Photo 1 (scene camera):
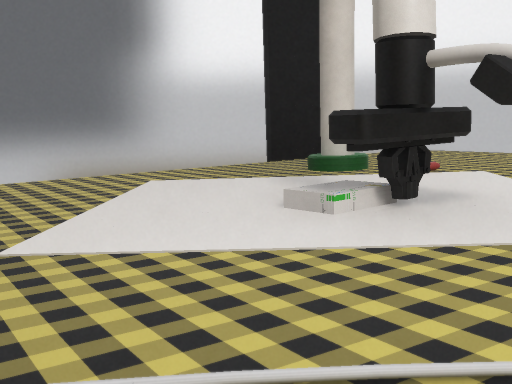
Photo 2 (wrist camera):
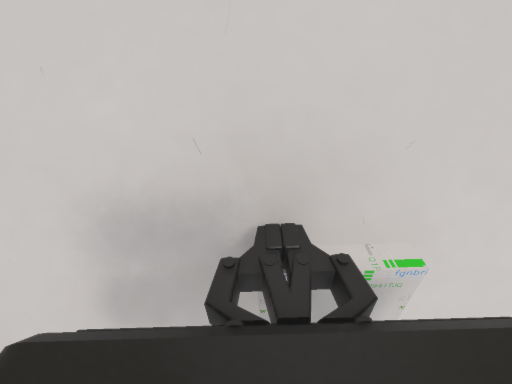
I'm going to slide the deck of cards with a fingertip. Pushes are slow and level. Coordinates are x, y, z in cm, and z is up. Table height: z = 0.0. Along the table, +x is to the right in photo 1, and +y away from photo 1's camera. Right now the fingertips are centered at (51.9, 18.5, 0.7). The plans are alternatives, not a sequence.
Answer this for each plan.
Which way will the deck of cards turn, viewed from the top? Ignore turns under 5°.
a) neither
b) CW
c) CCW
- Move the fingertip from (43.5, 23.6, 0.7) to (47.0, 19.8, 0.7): a
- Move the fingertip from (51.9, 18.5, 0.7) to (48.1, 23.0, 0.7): c
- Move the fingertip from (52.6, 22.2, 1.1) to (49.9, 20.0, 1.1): b
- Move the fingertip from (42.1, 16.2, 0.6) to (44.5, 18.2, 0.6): a
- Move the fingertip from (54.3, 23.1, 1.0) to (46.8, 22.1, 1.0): c
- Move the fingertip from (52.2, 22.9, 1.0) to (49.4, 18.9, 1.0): b
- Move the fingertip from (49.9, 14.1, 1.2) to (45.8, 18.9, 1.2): b
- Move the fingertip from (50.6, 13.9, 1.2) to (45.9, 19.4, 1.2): b
